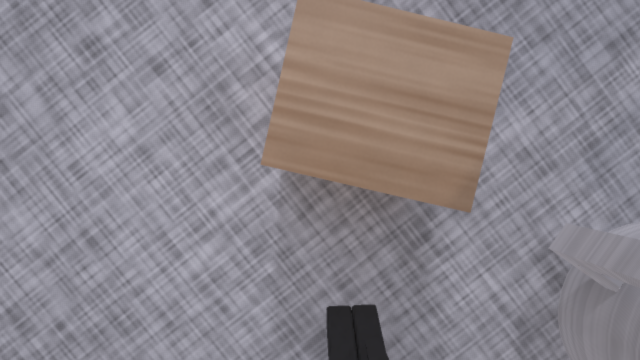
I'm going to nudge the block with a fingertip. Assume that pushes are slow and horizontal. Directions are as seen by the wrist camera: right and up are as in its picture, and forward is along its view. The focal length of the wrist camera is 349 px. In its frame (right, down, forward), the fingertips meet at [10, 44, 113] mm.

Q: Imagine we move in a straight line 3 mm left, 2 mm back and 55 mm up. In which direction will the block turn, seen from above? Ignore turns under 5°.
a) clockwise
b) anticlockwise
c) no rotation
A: a
